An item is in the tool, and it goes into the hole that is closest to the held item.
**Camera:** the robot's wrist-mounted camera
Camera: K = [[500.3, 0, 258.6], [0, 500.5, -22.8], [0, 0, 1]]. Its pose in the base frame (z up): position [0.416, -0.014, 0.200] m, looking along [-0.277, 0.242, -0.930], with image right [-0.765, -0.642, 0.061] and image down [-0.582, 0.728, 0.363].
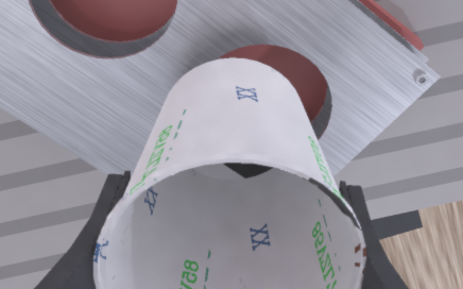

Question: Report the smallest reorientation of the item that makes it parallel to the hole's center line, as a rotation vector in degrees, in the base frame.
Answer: [-2, 1, 0]
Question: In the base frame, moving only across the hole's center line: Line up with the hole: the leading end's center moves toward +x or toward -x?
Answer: -x
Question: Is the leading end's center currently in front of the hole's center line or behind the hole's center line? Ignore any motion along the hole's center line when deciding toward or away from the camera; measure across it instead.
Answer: In front
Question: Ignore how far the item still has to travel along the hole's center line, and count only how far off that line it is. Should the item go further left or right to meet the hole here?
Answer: right
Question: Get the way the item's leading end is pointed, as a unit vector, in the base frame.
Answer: [-0.05, 0.03, -1.00]
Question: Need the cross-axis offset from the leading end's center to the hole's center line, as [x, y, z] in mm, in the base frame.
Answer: [-10.7, -4.3, 0.8]
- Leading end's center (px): [233, 121]
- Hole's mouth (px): [262, 107]
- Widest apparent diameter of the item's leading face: 142 px
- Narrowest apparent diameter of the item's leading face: 121 px
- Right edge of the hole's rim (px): [331, 109]
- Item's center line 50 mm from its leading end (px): [232, 229]
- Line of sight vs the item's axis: 34°
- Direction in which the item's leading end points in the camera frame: [-0.05, -0.31, 0.95]
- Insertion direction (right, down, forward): [0.00, -0.32, 0.95]
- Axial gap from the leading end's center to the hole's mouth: 14.8 mm
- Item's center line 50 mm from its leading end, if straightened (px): [224, 230]
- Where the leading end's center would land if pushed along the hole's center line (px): [234, 99]
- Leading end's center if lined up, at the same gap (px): [263, 130]
